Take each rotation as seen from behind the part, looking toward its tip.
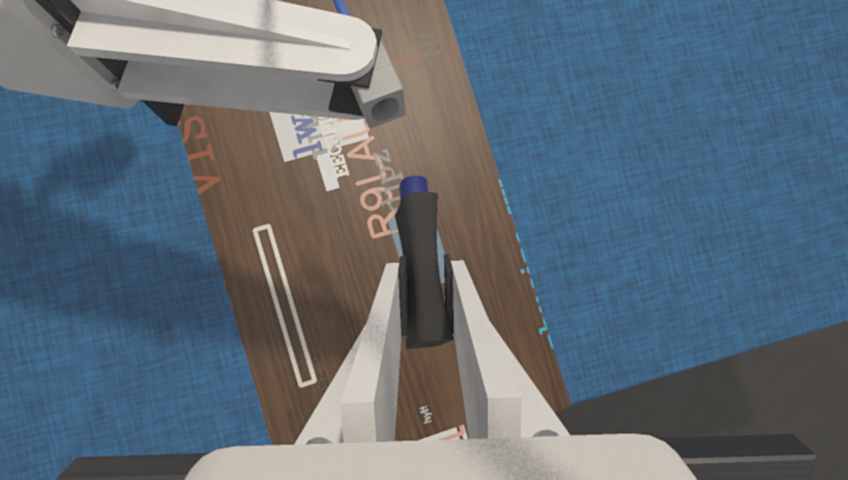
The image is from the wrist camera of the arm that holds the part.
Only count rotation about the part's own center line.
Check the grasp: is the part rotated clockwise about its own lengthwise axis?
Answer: yes
